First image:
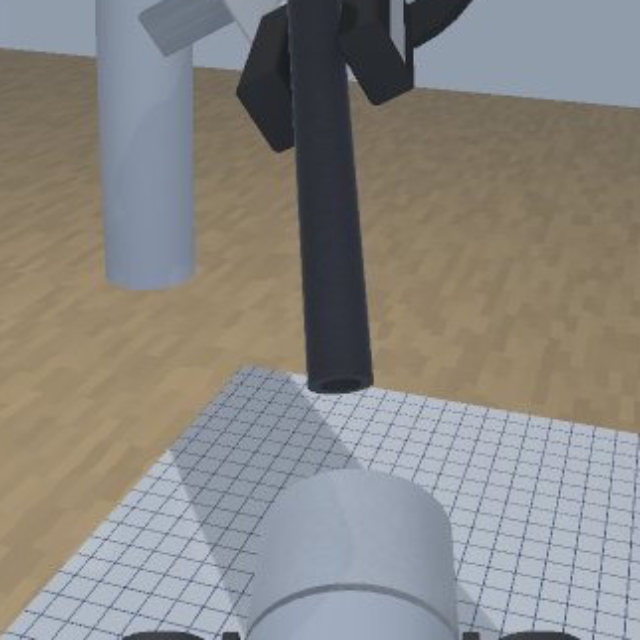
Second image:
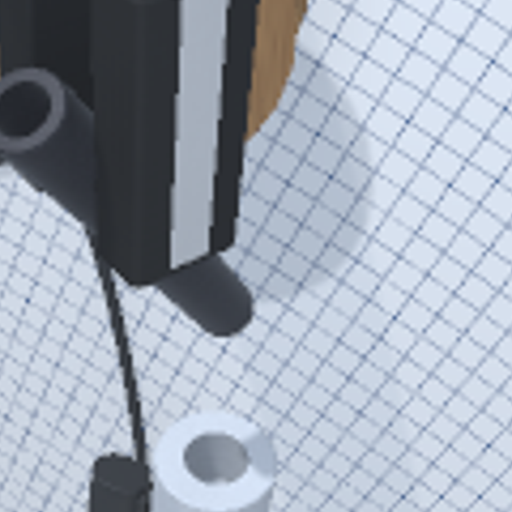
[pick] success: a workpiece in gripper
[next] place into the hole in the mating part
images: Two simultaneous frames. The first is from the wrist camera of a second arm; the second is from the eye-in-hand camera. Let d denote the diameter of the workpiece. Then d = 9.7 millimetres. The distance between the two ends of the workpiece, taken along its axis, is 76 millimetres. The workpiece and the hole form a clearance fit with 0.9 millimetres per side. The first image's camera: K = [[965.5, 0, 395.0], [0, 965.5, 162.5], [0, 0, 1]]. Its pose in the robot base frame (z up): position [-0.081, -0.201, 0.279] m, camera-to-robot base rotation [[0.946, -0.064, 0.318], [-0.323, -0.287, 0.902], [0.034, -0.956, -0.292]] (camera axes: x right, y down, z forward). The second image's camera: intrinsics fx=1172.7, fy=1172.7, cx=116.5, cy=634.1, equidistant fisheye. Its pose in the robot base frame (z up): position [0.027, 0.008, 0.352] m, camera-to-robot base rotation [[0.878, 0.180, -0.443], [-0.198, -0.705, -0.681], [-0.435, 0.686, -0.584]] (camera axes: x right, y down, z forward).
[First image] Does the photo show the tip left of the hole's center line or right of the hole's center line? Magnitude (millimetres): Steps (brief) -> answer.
Tip at (340, 385), hole at (356, 535)
Gap along the axis ≈ 31.4 mm
Pushed straight in, it lands at (328, 567)
Its miss has a component of 26.8 px left
Scale that way ≈ 8.65 px/mm
Offset = 26.8 / 8.65 = 3.1 mm
Answer: Left, 3.1 mm
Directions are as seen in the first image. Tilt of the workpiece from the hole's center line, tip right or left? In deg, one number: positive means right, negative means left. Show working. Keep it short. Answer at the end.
Tip at (340, 385)
50 mm back along its center line: (320, 95)
If it were straight, that would be at (352, 207)
The difference has a component of 35.2 px left
At about 5.55 px/mm, that's 35.2 / 5.55 = 6.3 mm
Its tail end leans asin(6.3 / 50) = 7° that way, so its tip points right
Answer: 7
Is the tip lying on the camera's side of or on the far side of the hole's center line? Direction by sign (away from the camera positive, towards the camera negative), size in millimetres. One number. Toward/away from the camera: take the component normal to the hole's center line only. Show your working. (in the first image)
The first image: tip at (340, 385), hole at (356, 535)
The second image: tip at (224, 308), hole at (216, 458)
Let g be the gap along the axis, d the offset away from the first image's camera, and s the offset to the right in the first image
s ≈ -3.1 mm
In the first image it looks 20.4 mm out along the axis: 0.76 g - 0.65 d - 0.01 s = 20.4
In the second image it looks 23.7 mm out along the axis: 0.6 g + 0.77 d - 0.23 s = 23.7
Solving: g = 31.4 mm, d = 5.4 mm
Answer: 5.4
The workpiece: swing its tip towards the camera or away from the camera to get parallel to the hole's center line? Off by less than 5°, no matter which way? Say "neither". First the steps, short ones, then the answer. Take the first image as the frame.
Tip at (340, 385)
50 mm back along its center line: (320, 95)
If it were straight, that would be at (352, 207)
The difference has a component of 132.2 px towards the camera
At about 4.89 px/mm, that's 132.2 / 4.89 = 27.0 mm
Its tail end leans asin(27.0 / 50) = 33° that way, so its tip points away from the camera
Answer: Towards
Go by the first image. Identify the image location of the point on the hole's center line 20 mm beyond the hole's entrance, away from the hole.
(361, 412)
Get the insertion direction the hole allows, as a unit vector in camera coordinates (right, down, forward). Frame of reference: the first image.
[0.00, 0.47, -0.88]
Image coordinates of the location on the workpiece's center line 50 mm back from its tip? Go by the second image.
(114, 198)
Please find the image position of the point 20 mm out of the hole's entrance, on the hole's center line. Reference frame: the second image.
(224, 384)
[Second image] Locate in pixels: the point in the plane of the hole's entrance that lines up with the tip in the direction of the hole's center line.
(211, 430)
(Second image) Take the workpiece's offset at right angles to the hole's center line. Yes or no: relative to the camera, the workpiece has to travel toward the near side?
Yes
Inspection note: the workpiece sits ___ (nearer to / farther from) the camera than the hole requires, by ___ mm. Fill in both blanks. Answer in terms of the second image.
Farther from, 6.1 mm
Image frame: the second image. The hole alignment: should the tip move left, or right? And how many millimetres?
Right, 1.4 mm
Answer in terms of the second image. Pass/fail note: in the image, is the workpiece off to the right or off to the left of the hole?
Off to the left
